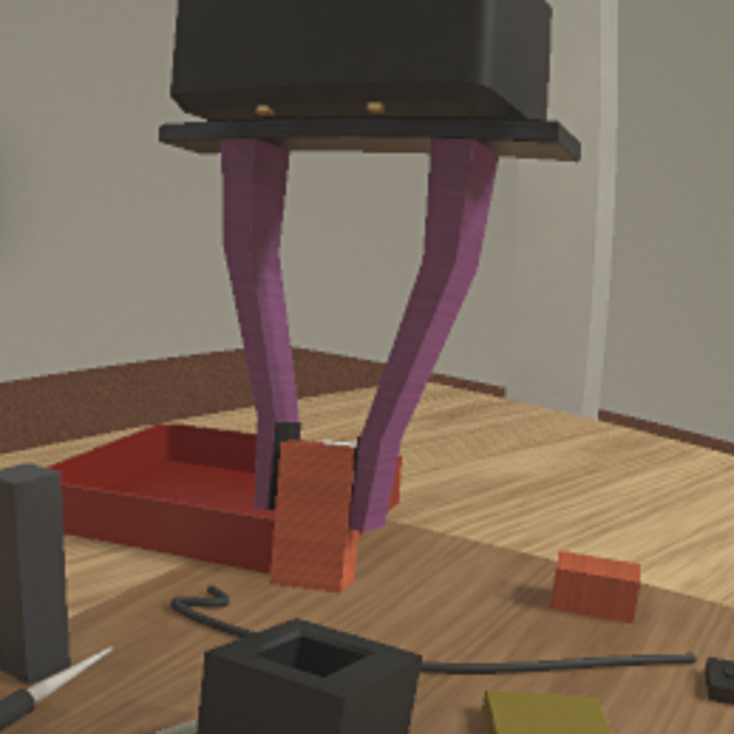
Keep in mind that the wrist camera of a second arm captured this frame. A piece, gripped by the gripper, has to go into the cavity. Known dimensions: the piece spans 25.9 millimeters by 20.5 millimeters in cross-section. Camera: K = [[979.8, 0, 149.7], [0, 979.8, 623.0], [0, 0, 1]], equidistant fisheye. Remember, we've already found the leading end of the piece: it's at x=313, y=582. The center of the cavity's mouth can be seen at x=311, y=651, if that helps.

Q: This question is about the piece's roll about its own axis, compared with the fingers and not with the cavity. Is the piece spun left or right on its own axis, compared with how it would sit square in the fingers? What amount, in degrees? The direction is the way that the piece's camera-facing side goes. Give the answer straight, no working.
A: 19 deg right
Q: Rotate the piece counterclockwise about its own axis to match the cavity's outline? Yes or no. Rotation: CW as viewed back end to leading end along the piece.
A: no
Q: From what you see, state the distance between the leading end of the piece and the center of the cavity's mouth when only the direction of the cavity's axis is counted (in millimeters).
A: 21.2
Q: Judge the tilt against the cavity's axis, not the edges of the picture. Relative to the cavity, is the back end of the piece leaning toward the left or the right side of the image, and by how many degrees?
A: Toward the left side, 2 degrees
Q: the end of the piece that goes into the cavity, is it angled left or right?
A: right
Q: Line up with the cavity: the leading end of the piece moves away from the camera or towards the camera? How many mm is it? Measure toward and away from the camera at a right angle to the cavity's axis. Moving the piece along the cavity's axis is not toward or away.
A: Can't tell exactly from this view: somewhere between 8.0 mm towards and 4.0 mm away. I'd look again from closer, or from another side.
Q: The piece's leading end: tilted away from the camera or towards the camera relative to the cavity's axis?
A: towards
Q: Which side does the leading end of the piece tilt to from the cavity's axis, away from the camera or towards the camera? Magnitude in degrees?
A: 5 deg towards
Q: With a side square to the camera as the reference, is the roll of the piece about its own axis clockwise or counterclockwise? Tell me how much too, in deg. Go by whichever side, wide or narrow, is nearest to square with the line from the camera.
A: 10 deg clockwise
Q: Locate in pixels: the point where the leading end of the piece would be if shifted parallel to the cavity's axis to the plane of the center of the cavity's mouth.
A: x=304, y=650
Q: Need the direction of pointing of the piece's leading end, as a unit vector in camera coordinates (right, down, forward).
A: [-0.06, 0.97, 0.22]
